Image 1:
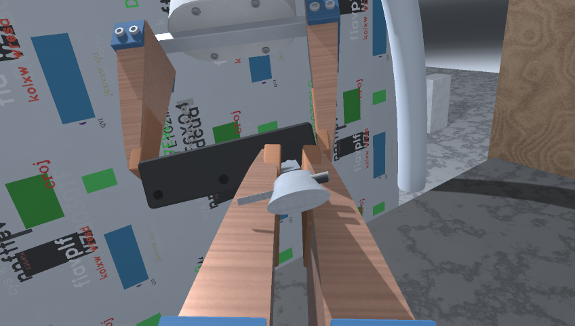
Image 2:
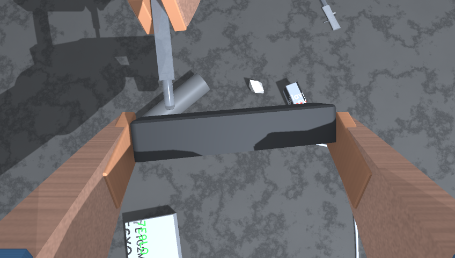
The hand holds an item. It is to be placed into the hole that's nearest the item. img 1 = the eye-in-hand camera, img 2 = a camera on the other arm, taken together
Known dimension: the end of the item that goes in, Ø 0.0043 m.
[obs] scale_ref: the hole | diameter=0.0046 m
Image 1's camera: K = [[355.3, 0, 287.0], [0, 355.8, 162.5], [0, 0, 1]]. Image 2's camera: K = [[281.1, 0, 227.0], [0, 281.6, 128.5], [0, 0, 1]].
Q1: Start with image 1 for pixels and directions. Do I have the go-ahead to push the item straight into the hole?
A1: Yes. It's lined up and straight, so guide it straight in.
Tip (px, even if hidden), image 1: (289, 164)
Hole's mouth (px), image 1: (289, 163)
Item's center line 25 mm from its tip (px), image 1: (290, 168)
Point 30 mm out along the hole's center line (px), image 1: (290, 169)
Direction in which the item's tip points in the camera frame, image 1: [-0.01, -0.07, 1.00]
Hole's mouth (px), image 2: (170, 115)
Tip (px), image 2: (170, 109)
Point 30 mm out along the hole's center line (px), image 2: (163, 45)
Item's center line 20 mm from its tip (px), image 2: (165, 63)
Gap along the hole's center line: 2.6 mm
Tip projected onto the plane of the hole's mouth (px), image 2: (170, 115)
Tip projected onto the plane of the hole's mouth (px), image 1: (289, 163)
